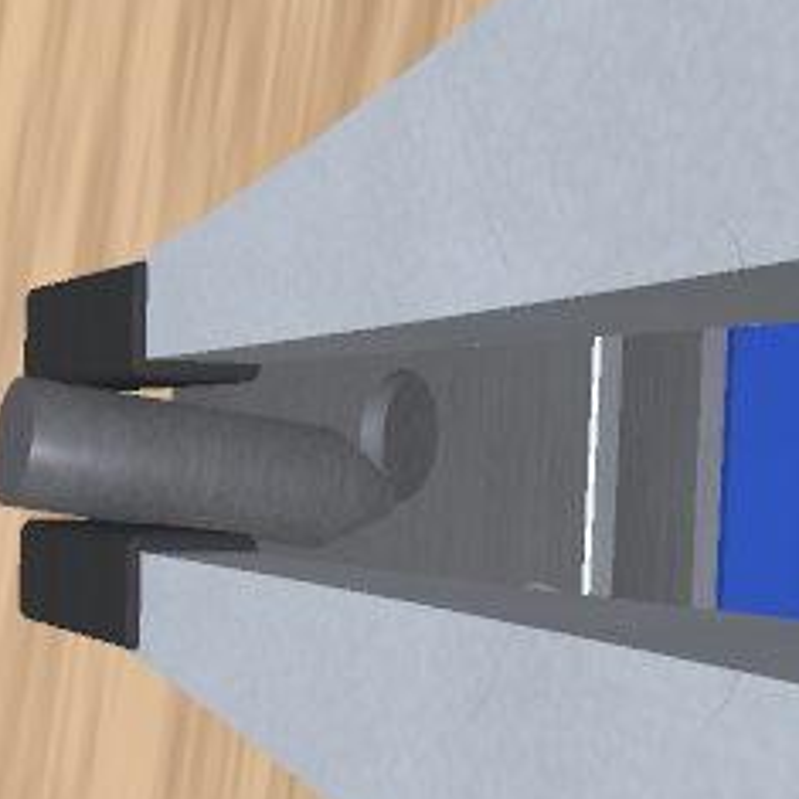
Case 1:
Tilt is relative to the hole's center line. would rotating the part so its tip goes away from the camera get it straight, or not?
yes

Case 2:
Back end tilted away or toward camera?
away

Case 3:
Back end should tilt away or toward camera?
toward

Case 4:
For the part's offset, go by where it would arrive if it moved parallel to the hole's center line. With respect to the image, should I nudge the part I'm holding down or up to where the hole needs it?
up

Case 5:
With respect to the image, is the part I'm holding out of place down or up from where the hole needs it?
down

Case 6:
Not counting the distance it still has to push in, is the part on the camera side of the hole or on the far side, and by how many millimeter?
On the camera side, 13.6 mm.

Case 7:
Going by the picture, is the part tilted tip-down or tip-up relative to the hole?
tip-down

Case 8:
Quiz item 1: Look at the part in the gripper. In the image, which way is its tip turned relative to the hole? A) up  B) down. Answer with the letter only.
B

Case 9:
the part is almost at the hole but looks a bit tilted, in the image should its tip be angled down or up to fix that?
its tip should be angled up.
